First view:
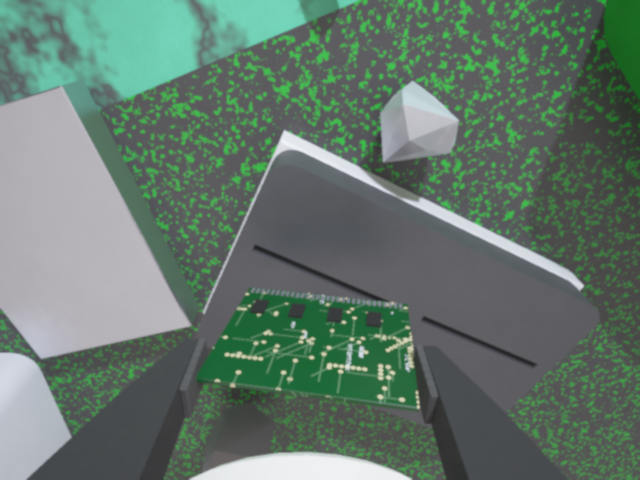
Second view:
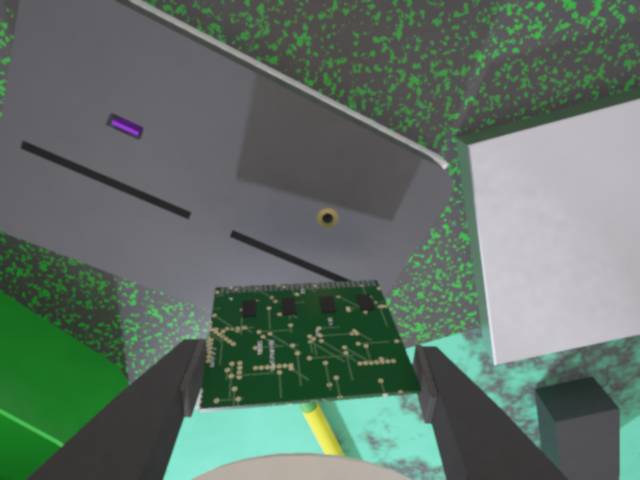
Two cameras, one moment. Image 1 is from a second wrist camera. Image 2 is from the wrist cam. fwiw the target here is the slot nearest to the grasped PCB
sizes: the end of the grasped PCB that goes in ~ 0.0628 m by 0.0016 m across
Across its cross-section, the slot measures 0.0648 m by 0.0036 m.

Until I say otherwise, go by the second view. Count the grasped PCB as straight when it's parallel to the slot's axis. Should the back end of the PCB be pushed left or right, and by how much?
Left, 7°

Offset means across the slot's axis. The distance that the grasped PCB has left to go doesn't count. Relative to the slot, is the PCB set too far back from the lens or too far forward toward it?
Too far back from the lens, 0.9 mm.

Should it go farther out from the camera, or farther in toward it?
Farther in toward the camera, 0.9 mm.

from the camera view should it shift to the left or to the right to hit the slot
to the right

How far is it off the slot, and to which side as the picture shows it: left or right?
1.4 mm to the left

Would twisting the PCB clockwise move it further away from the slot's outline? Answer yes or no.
No

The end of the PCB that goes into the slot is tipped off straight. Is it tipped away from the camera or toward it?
toward

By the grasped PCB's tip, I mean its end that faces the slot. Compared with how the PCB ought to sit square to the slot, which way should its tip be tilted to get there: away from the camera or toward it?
Away from the camera

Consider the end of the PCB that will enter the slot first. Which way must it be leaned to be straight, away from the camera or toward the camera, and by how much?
Away from the camera, 5°
